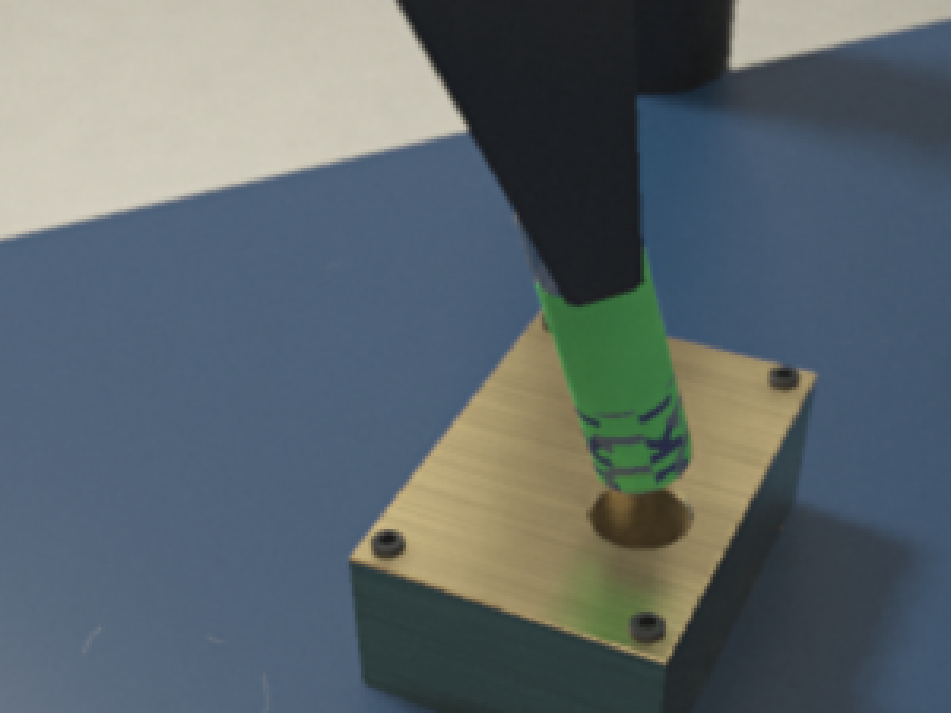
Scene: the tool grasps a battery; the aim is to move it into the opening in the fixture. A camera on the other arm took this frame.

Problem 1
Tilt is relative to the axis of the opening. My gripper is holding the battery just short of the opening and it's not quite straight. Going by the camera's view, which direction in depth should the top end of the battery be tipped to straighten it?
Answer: Away from the camera
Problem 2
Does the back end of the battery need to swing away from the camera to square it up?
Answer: Yes
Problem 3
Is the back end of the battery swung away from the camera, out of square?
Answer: No
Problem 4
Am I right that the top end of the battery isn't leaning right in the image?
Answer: Yes
